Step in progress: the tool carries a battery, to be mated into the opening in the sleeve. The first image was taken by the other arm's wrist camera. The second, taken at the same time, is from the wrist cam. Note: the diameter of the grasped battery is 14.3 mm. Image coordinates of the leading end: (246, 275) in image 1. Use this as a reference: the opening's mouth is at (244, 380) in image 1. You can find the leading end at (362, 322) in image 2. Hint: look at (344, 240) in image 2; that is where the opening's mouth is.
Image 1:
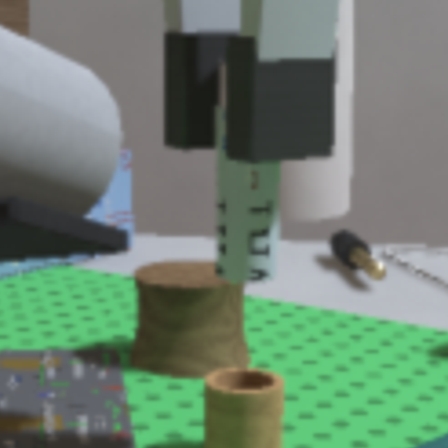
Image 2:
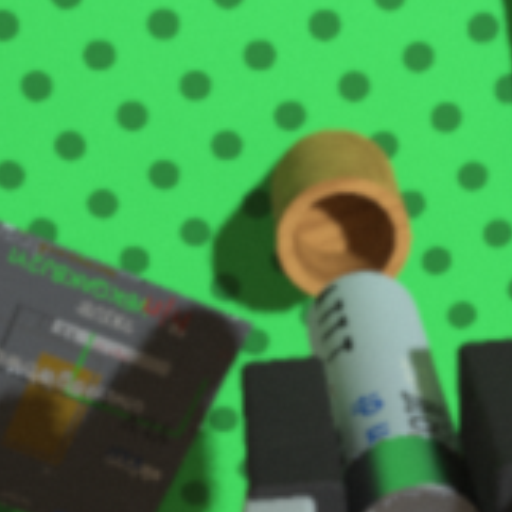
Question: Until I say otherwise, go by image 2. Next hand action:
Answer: It's lined up and straight, so push it straight in.

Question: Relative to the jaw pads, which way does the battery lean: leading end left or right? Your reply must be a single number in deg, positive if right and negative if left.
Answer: -1
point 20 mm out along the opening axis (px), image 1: (246, 298)
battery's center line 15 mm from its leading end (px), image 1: (247, 212)
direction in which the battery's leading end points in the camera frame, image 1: [0.02, 0.93, 0.38]
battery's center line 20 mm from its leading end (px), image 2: (381, 399)
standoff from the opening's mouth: 25.6 mm
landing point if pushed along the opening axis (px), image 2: (344, 240)
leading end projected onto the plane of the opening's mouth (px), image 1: (244, 380)
